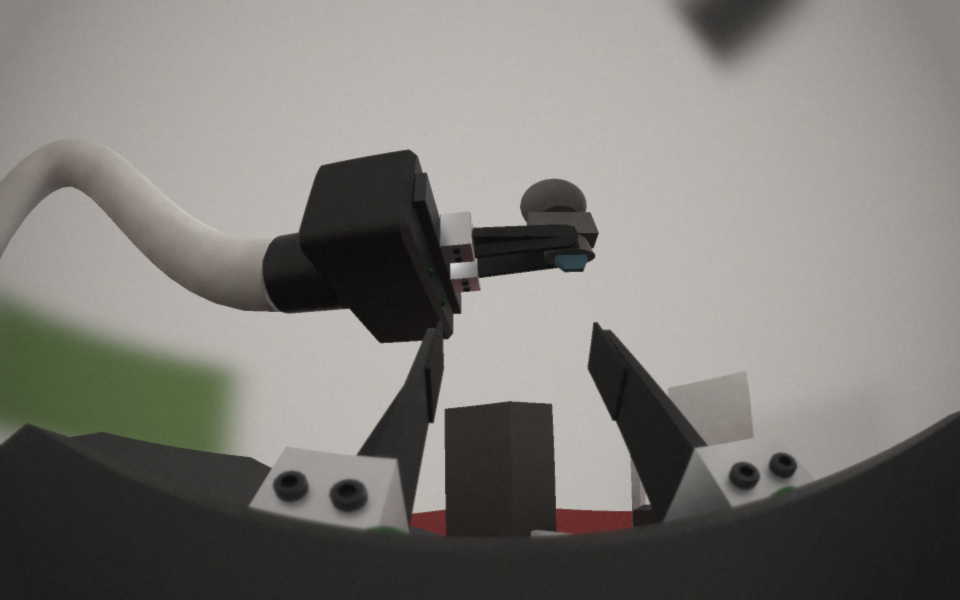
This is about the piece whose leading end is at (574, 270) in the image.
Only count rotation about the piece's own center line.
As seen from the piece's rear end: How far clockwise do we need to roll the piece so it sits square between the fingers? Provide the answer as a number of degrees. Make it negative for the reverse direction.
8
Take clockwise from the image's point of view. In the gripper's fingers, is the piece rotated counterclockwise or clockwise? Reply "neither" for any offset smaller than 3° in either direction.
Clockwise
